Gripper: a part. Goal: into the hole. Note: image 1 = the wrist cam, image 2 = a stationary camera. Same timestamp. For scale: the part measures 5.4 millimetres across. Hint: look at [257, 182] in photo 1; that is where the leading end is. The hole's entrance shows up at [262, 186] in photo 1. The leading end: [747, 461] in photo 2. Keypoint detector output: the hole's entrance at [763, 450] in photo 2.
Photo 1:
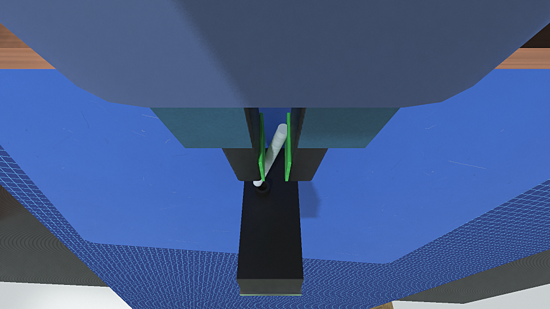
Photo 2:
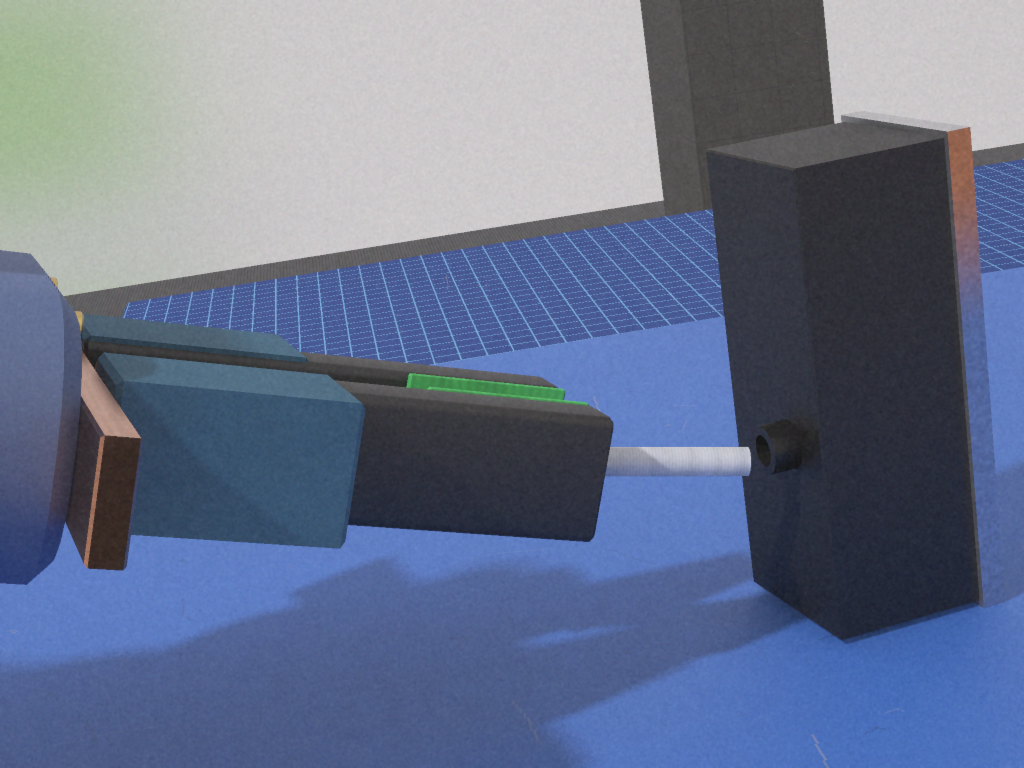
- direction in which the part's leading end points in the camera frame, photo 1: [-0.23, 0.45, 0.86]

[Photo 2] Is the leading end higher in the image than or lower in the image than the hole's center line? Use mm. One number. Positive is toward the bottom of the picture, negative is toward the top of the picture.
+1.2

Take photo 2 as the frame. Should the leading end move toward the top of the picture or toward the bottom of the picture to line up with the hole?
up
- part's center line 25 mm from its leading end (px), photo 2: [613, 461]
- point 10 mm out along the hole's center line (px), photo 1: [261, 177]
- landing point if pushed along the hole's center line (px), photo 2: [770, 455]

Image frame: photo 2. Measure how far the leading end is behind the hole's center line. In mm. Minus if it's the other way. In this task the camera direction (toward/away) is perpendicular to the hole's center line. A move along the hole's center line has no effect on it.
-2.6

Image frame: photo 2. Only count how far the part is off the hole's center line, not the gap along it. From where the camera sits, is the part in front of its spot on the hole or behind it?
in front

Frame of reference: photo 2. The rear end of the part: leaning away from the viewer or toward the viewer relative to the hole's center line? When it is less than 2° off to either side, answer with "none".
away
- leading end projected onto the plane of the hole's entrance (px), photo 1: [257, 186]
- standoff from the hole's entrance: 4.7 mm
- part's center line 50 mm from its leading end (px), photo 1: [277, 142]
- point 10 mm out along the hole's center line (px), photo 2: [715, 462]
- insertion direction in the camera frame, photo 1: [0.00, 0.61, 0.79]

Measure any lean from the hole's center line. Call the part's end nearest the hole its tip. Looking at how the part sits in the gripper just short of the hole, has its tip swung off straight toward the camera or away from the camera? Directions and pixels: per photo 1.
Its tip has swung 11.2° away from the camera.

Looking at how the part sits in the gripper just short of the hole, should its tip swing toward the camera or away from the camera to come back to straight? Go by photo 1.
Its tip should swing 11.2° toward the camera.

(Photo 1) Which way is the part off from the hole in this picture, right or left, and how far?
Left, 2.8 mm
